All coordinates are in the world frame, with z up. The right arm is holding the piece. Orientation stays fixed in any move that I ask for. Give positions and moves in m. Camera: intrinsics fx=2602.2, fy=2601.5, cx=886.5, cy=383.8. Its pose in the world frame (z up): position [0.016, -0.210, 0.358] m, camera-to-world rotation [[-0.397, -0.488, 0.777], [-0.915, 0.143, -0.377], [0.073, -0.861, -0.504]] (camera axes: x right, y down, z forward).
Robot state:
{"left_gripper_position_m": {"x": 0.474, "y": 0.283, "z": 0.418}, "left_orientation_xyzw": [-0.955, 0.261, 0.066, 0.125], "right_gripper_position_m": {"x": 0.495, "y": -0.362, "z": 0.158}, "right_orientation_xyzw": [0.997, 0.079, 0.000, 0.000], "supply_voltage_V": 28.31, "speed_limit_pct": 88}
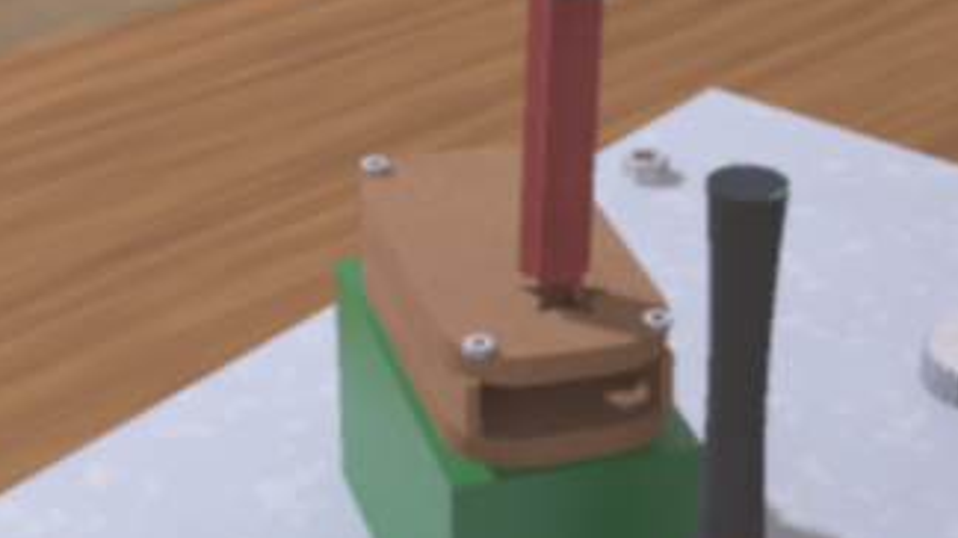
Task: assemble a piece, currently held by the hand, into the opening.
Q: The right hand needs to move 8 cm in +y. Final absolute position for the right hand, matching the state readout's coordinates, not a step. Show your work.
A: Now at {"x": 0.495, "y": -0.362, "z": 0.158}
Move by {"x": 0.000, "y": 0.080, "z": 0.000}
x: 0.495 + 0.000 = 0.495
y: -0.362 + 0.080 = -0.282
z: 0.158 + 0.000 = 0.158
Answer: {"x": 0.495, "y": -0.282, "z": 0.158}
